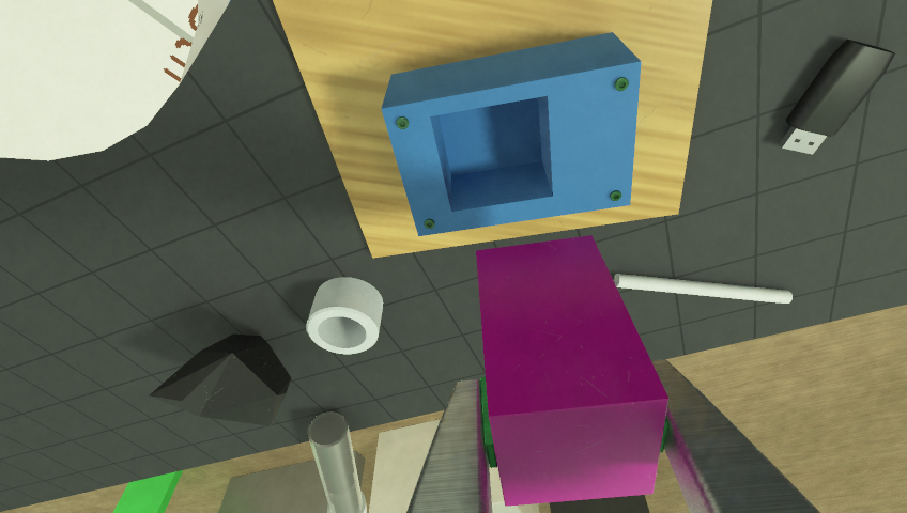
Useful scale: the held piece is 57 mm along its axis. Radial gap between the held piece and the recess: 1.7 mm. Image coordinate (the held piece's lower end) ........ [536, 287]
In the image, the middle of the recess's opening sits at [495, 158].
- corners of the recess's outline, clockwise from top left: [429, 116], [547, 95], [552, 196], [451, 211]
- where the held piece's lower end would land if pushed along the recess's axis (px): [522, 218]
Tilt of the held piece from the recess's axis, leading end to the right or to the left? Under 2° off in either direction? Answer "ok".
ok
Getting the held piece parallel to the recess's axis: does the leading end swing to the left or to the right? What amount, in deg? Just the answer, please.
1° right
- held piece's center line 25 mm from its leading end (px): [550, 346]
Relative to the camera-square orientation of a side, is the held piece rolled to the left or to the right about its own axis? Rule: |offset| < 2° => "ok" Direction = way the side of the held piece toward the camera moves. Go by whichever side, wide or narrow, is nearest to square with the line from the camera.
right
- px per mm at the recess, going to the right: 3.0
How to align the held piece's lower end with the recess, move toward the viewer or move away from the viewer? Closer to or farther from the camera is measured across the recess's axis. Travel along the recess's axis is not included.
toward
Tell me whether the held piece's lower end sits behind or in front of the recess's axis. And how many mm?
26.3 mm behind
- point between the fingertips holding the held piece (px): [559, 381]
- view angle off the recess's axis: 29°
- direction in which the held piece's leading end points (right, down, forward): [0.00, -0.57, 0.82]
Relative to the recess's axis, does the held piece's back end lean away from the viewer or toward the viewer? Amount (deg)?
5° toward
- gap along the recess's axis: 36.8 mm
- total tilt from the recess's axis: 5°
